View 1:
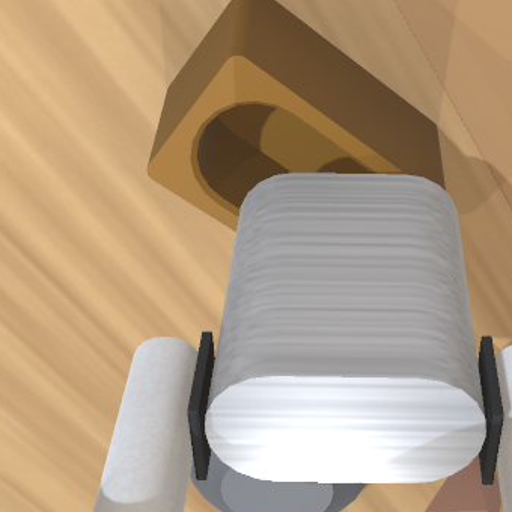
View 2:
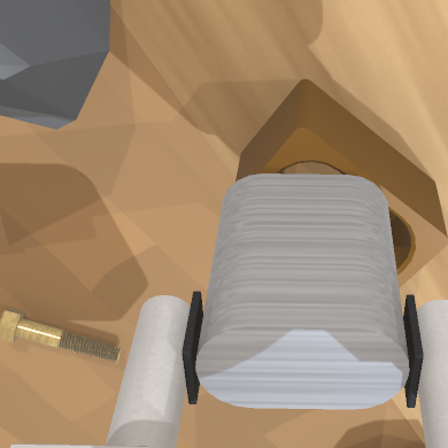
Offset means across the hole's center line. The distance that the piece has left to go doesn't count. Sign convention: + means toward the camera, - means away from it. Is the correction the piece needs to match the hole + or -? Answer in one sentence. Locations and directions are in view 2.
The correction is -.
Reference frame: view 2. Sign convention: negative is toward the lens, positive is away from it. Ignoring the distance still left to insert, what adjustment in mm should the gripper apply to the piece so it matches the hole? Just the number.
5.3
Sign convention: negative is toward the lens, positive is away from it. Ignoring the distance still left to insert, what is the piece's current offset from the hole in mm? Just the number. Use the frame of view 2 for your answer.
-5.3
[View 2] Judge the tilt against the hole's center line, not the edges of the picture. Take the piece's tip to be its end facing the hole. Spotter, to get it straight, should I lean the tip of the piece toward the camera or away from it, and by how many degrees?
Away from the camera, 2°
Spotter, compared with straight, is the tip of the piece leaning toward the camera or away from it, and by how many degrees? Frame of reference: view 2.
Toward the camera, 2°
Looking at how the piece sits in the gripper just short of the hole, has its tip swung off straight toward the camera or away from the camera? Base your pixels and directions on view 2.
Its tip has swung 2° toward the camera.
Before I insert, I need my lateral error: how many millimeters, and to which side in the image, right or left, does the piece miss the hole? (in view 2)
8.5 mm, left
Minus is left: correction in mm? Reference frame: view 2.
8.5 mm
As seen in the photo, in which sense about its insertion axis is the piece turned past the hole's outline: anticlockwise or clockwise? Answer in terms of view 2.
anticlockwise
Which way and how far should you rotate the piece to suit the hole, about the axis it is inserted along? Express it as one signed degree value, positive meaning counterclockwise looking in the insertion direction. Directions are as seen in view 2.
-38°
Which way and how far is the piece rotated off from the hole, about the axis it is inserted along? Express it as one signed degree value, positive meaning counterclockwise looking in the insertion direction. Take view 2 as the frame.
+38°
